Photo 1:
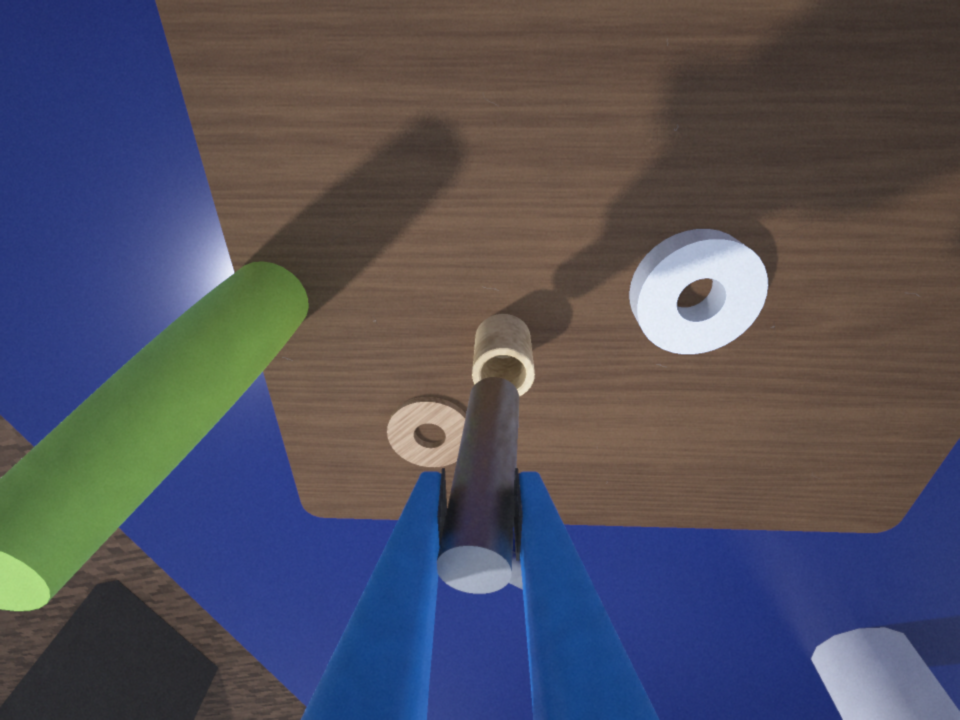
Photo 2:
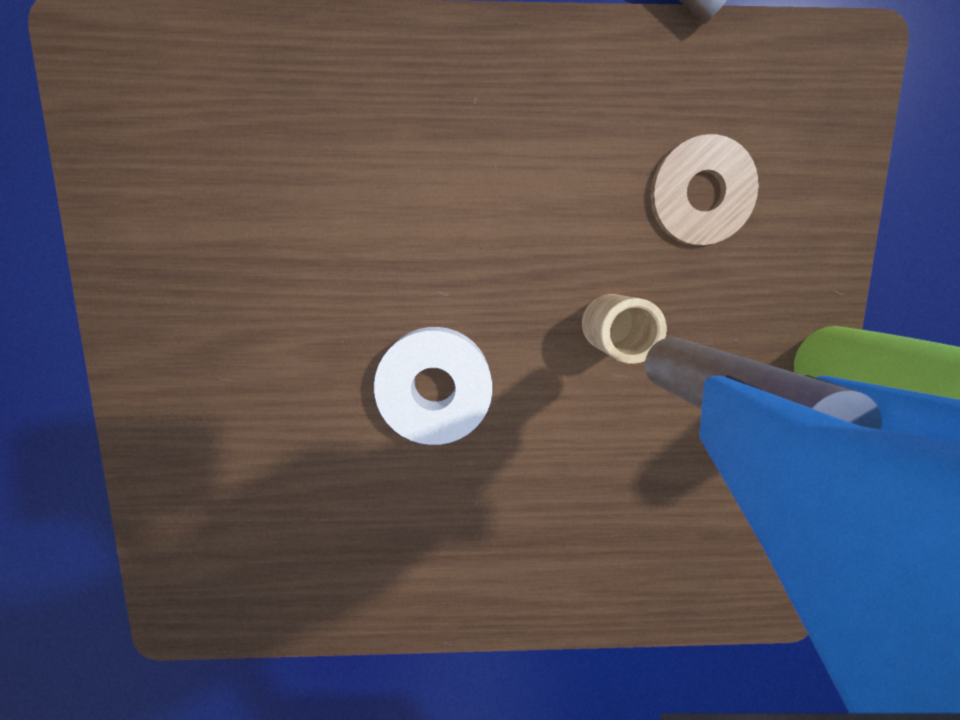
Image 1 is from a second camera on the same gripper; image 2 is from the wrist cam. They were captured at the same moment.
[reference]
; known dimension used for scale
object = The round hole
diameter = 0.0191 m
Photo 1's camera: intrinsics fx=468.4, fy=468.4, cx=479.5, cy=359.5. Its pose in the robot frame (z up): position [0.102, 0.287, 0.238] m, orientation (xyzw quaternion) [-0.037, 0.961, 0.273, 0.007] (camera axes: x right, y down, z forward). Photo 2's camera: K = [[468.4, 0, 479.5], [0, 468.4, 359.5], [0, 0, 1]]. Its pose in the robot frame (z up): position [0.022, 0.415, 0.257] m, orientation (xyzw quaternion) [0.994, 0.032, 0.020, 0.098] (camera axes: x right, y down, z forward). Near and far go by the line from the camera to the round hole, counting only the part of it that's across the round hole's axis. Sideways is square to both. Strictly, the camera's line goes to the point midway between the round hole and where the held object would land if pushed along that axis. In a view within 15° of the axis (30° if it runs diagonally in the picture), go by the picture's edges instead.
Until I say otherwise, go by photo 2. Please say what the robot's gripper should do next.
Tilt the gripped shaft's rear end 3° to the near side, pivoting on its tip. Shift the gripped shaft 5.3 mm toward the top of the picture and 6.1 mm to the near side. Then guide it straight in.
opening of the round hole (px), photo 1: [503, 375]
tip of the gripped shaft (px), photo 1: [494, 397]
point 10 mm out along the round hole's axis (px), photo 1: [503, 389]
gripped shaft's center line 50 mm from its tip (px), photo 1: [481, 506]
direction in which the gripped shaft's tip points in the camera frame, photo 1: [0.10, -0.52, 0.85]
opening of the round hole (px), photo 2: [634, 331]
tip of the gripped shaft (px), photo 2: [669, 362]
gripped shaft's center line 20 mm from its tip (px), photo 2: [702, 376]
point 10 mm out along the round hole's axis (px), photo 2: [643, 335]
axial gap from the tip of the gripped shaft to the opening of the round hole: 25.6 mm
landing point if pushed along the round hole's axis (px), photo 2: [641, 349]
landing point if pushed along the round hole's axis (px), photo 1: [495, 360]
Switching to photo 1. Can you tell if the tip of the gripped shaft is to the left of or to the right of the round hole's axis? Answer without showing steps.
left
